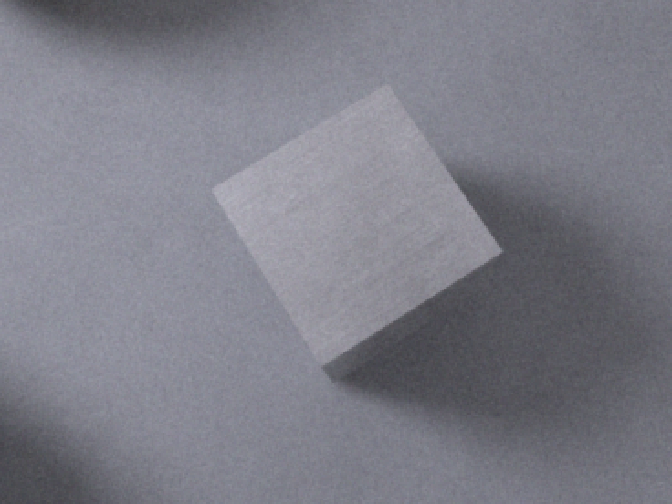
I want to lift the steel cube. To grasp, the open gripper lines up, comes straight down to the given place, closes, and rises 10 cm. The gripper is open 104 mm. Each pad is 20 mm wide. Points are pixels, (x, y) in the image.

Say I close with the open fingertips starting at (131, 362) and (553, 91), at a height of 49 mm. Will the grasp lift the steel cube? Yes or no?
No
